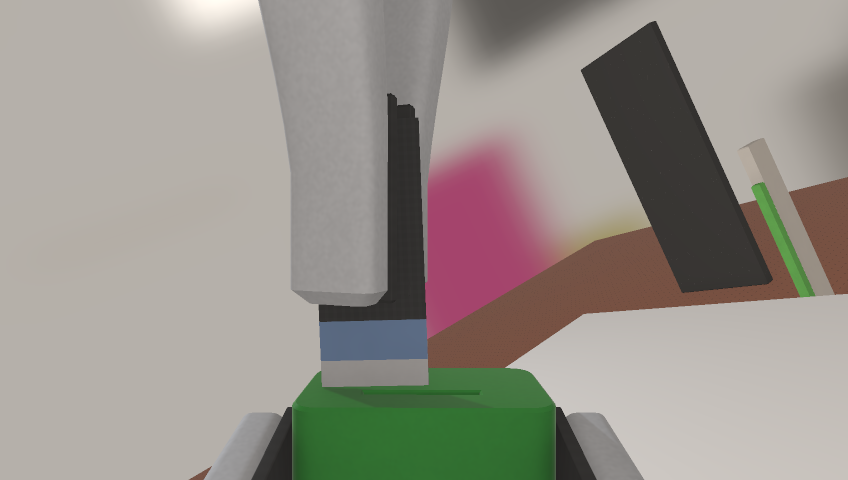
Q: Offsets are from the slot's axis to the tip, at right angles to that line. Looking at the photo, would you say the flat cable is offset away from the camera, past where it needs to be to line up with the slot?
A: Yes
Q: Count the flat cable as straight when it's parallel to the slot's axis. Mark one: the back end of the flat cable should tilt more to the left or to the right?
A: right
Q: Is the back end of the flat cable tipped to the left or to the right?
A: left
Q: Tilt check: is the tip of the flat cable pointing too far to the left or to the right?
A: right
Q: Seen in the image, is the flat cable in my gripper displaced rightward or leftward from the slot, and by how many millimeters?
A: Leftward, 6.9 mm
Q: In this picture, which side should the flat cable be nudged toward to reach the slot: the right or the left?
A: It should be nudged toward the right.
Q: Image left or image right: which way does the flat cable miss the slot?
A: Image left
